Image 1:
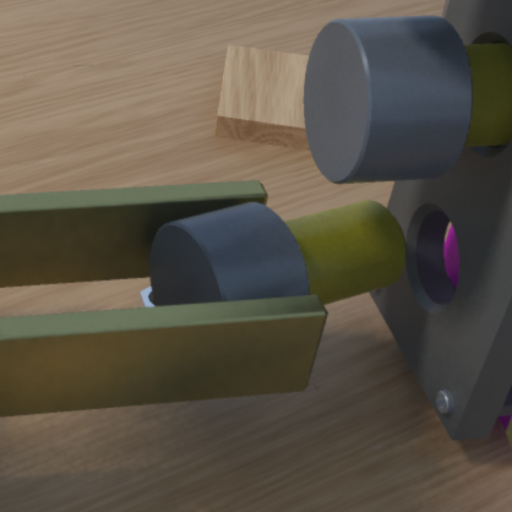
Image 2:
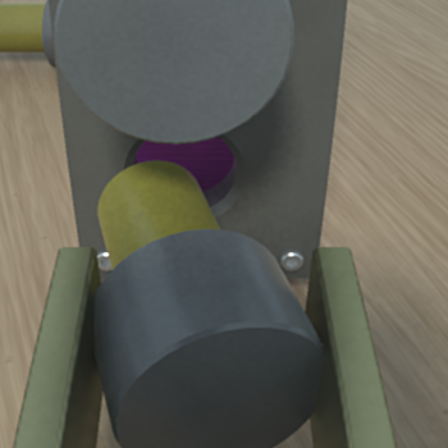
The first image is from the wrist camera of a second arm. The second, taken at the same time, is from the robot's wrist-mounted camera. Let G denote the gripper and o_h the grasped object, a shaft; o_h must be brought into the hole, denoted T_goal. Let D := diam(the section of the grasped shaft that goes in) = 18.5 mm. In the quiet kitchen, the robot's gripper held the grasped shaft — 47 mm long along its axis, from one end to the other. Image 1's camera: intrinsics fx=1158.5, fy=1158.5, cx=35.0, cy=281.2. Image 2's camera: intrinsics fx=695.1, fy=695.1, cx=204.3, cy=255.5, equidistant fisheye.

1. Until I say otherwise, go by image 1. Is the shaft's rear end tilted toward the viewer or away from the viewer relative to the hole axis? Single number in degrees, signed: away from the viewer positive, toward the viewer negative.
-12

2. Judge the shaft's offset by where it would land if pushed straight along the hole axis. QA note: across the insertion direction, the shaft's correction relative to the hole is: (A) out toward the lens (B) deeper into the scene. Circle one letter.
A

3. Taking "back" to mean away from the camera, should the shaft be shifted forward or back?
forward

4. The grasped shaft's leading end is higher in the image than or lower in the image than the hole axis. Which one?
higher

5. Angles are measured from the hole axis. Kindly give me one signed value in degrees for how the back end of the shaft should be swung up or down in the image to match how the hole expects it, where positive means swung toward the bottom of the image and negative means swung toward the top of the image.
-10°
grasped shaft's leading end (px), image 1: x=381, y=241
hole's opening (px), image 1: x=431, y=258
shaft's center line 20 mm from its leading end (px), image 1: x=301, y=263
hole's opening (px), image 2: x=184, y=175
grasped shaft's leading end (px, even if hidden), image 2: x=148, y=201
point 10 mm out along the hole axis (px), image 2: x=183, y=207
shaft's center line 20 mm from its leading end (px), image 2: x=174, y=273
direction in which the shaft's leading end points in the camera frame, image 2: [-0.27, -0.61, 0.74]
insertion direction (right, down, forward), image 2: [0.00, -0.64, 0.77]
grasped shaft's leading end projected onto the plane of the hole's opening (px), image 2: x=151, y=175
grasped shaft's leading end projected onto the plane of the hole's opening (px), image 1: x=419, y=239
